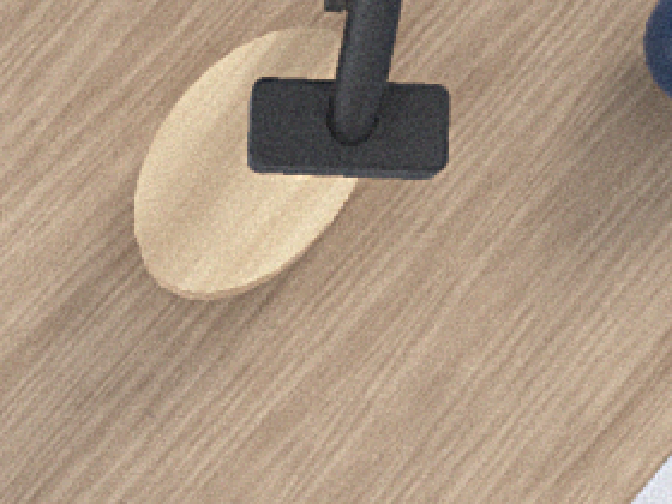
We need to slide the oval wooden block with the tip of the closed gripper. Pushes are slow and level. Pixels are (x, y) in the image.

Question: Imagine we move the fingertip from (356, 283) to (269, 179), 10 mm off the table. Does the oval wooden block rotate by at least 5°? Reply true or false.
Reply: false
